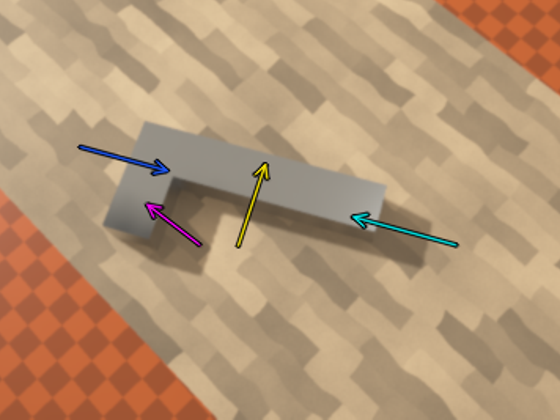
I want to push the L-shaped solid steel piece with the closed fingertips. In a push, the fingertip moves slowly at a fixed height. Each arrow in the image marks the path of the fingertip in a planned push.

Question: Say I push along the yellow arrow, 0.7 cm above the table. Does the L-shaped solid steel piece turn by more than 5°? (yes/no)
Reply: yes
